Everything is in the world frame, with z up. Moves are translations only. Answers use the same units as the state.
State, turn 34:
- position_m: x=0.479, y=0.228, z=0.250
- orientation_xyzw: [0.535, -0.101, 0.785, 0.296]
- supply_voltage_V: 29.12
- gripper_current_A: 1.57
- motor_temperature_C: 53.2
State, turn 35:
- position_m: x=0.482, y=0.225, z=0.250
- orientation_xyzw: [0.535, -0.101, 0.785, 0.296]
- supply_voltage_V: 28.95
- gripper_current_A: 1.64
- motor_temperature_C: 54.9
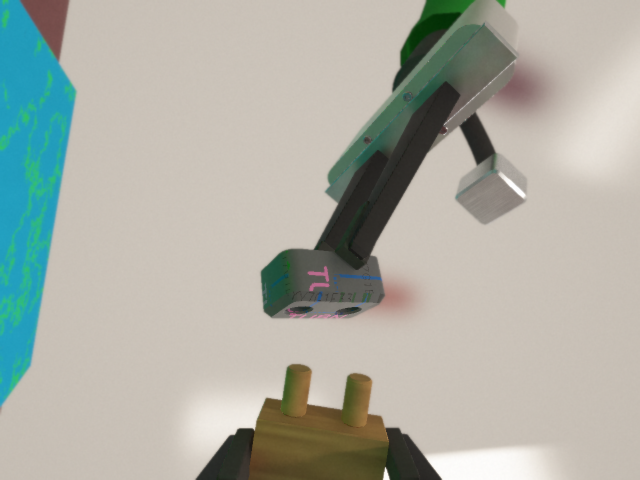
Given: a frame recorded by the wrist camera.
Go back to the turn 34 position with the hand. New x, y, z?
x=0.479, y=0.228, z=0.250
